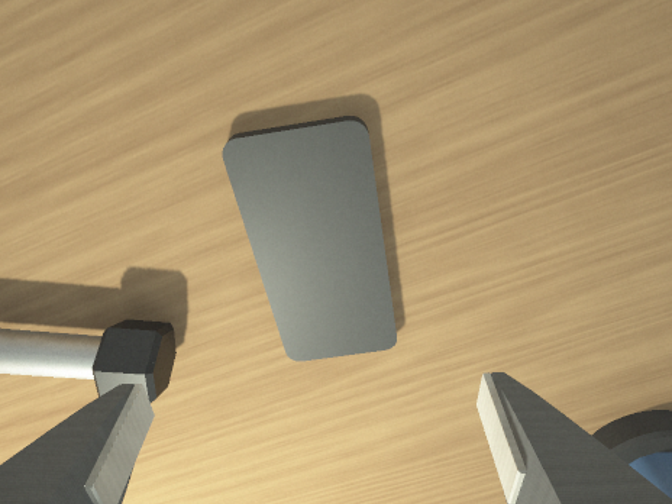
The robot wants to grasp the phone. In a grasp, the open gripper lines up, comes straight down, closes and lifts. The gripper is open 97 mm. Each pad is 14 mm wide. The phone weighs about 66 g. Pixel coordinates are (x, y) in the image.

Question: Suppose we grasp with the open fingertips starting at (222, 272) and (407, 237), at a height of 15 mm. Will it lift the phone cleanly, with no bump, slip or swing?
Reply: No
